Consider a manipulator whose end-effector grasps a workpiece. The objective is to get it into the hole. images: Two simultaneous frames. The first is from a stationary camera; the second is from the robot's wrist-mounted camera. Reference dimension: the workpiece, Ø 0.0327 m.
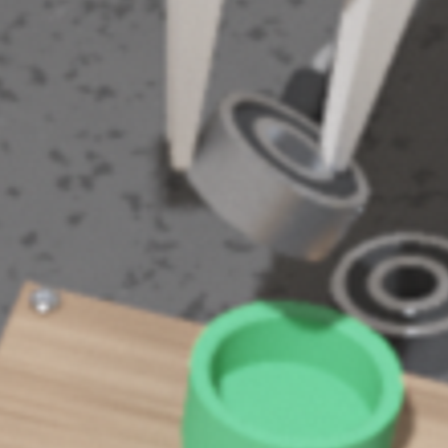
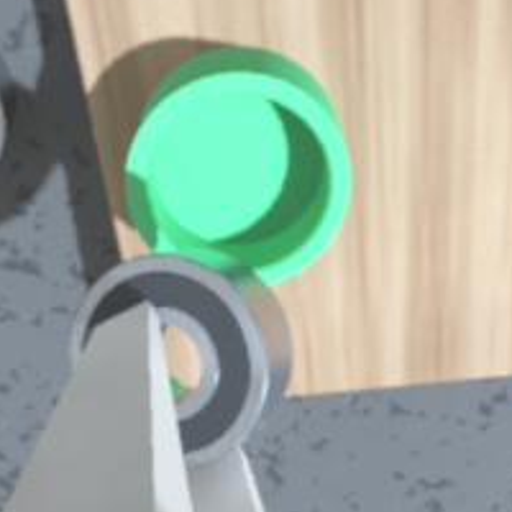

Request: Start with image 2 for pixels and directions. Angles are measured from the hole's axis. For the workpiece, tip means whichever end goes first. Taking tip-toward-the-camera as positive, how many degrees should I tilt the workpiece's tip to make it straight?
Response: 20 degrees

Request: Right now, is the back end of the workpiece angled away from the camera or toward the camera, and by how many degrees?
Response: Toward the camera, 20 degrees

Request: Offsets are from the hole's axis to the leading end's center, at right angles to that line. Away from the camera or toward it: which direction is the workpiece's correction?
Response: Toward the camera.

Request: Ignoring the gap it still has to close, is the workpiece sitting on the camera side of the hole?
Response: No

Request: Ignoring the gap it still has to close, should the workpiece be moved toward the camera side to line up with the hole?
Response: Yes

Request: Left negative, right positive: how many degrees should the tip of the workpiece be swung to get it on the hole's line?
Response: -21°

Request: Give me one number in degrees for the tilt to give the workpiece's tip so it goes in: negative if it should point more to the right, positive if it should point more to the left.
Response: +21°

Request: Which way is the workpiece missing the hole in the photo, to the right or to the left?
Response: It's missing it to the left.

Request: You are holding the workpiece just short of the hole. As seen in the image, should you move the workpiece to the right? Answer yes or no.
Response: Yes

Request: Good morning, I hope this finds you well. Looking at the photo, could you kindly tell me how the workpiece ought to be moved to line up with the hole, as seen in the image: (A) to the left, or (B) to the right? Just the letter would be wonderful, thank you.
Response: B
